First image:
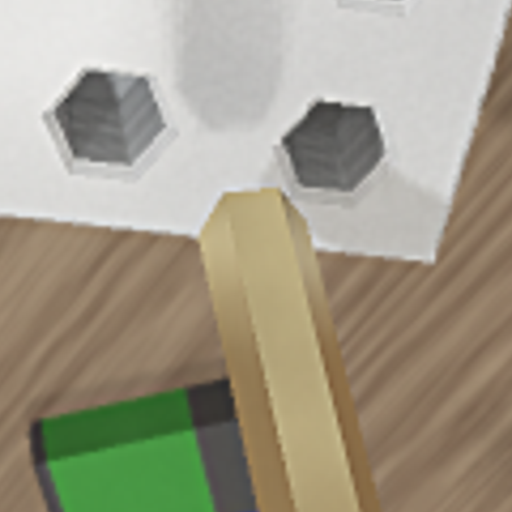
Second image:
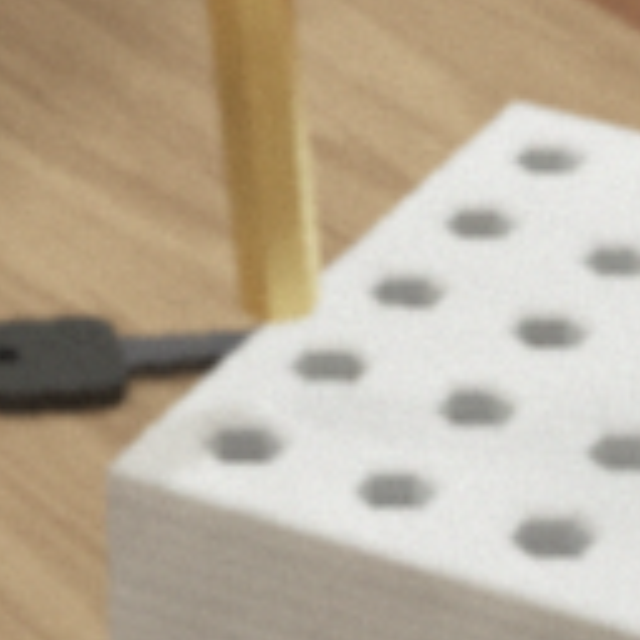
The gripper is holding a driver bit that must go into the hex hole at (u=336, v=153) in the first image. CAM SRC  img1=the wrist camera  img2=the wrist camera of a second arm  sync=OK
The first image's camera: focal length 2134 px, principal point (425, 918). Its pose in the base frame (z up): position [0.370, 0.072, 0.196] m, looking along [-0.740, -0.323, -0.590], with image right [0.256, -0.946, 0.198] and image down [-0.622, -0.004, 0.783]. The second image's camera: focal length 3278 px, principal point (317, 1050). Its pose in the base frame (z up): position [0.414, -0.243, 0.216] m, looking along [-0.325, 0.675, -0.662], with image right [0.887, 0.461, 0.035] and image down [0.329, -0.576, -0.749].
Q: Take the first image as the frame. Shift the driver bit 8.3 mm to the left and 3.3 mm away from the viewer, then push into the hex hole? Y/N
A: No. That move goes the wrong way. Swing the driver bit's back end 7° toward the viewer, pivoting on its tip. Roll it 15° clockwise, as seen from its back end. Shift the driver bit 8.3 mm to the right and 3.3 mm away from the viewer. Then push it straight in.
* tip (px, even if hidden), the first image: (251, 223)
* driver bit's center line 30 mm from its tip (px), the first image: (318, 505)
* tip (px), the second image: (282, 309)
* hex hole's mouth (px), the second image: (244, 439)
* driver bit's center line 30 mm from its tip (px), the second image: (254, 34)
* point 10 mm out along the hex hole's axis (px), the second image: (246, 354)
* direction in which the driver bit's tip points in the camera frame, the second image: [0.09, 0.76, 0.65]
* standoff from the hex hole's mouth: 10.8 mm
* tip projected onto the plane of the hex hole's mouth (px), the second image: (279, 400)
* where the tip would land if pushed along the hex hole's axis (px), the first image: (232, 147)
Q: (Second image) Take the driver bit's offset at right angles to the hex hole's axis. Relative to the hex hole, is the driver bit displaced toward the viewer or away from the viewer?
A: Away from the viewer
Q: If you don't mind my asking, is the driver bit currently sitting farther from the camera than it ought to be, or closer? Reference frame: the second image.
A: farther
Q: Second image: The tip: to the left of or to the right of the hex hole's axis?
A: right
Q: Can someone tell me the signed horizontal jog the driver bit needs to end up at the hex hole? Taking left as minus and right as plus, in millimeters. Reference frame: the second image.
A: -3.5 mm
